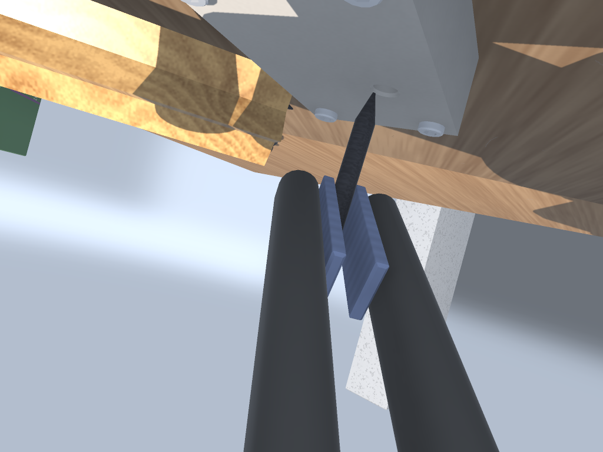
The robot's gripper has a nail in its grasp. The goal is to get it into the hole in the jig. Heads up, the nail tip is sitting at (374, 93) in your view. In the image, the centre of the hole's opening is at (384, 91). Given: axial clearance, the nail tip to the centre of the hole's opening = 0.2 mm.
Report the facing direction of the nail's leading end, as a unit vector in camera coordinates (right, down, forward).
[0.30, -0.95, 0.05]

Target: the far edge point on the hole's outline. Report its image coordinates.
(383, 95)

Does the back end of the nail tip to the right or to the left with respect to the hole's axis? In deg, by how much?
left, 2 degrees

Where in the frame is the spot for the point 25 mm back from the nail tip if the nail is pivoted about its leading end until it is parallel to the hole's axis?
(343, 206)

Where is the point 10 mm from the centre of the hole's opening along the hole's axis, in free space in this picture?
(372, 137)

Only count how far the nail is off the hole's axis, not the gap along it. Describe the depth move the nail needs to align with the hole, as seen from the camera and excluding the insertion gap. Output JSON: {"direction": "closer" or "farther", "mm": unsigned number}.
{"direction": "closer", "mm": 2.1}

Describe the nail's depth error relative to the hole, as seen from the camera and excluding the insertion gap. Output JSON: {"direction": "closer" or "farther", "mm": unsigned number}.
{"direction": "farther", "mm": 2.1}

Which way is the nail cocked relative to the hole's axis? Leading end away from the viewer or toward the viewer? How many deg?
away, 3 degrees

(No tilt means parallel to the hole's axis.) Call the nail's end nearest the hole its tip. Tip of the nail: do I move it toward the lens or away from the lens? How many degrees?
Toward the lens, 3°

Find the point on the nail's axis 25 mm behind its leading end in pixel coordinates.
(339, 204)

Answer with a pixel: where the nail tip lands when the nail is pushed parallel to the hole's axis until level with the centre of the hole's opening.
(374, 92)
